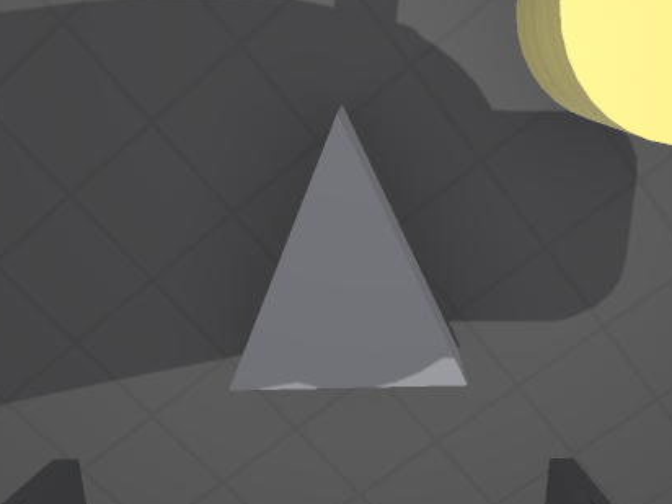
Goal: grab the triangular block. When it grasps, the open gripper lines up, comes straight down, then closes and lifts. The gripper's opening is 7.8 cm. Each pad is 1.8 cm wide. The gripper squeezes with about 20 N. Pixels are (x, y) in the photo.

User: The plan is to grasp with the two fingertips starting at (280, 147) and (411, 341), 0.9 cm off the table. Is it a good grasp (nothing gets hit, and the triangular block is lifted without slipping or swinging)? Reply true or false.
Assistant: false
